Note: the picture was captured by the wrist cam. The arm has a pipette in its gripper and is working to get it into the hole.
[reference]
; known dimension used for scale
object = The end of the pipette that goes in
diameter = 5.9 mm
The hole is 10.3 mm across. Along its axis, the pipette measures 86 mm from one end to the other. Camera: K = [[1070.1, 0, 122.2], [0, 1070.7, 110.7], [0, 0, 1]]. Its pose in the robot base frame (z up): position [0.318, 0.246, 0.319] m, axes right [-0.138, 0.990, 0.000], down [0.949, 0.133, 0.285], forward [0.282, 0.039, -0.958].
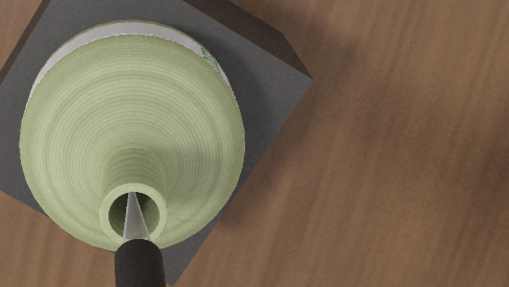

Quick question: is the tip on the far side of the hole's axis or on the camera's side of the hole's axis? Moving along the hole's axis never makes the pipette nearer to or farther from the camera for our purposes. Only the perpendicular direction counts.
camera's side

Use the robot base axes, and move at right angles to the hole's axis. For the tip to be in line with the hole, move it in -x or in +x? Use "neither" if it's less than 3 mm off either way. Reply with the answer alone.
+x

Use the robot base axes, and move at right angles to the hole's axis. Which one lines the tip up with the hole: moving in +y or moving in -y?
+y

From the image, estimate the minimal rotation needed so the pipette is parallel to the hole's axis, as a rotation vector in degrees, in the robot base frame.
[3, -8, 0]

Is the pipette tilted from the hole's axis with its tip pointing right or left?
left

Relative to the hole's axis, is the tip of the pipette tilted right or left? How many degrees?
left, 2°

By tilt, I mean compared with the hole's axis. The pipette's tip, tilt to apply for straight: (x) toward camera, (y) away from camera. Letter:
y

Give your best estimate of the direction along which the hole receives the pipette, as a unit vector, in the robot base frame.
[0.00, 0.00, -1.00]
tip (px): (131, 193)
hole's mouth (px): (134, 216)
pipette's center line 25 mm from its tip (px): (139, 268)
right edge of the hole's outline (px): (159, 215)
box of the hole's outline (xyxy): [108, 192, 159, 239]
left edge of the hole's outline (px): (108, 216)
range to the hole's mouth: 21.6 cm
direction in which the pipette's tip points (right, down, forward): [-0.04, -0.43, 0.90]
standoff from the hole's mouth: 13.3 mm
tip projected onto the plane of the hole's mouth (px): (131, 169)
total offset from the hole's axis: 10.0 mm
